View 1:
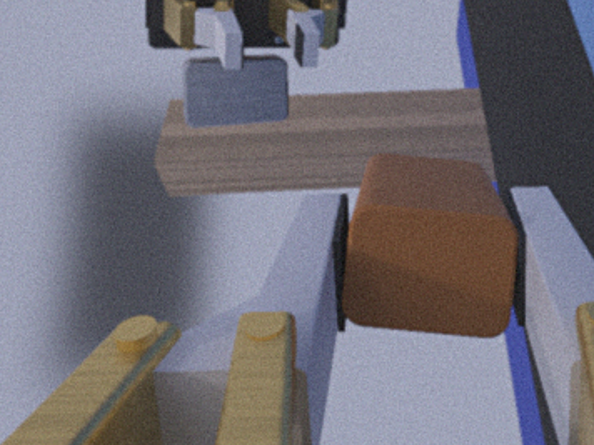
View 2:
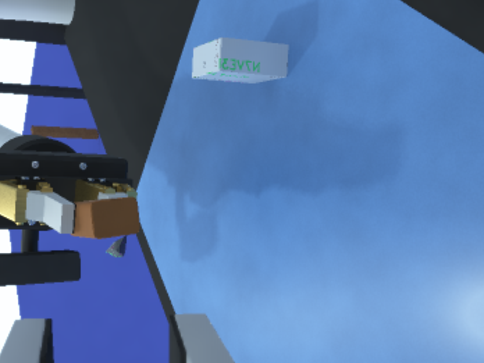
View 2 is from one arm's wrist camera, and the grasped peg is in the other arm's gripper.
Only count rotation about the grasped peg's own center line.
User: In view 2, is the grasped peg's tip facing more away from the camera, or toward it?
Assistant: toward
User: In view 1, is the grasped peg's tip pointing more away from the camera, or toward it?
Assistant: away
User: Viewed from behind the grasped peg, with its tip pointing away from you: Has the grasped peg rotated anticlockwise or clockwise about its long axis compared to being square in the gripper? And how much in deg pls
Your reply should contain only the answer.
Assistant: clockwise, 7 deg
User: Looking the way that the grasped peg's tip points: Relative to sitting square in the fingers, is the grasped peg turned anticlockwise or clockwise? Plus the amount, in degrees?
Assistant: clockwise, 7 deg
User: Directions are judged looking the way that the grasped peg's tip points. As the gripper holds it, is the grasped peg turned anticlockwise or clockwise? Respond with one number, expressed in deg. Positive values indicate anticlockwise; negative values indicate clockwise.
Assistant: -7
